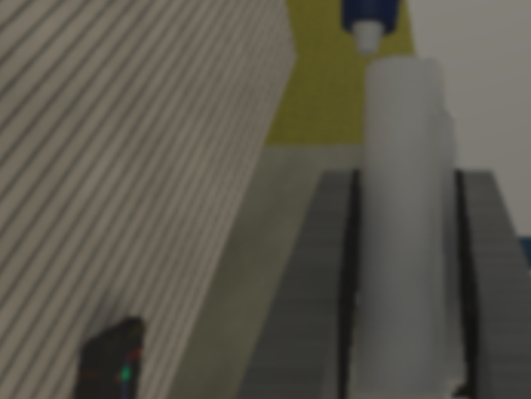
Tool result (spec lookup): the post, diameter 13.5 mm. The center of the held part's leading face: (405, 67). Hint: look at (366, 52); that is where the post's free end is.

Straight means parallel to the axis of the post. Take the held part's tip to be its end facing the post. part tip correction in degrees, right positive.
2

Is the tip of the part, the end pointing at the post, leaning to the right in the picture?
No

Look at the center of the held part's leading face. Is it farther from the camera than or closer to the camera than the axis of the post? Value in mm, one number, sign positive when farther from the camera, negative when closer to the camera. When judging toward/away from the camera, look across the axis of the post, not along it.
7.4

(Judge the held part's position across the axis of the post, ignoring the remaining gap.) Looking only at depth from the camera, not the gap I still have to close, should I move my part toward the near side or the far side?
Toward the near side.

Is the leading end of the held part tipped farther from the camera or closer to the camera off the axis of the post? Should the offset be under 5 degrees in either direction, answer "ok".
ok
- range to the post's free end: 15.6 cm

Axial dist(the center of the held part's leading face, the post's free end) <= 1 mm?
yes
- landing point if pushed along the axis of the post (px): (405, 65)
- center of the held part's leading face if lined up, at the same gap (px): (366, 54)
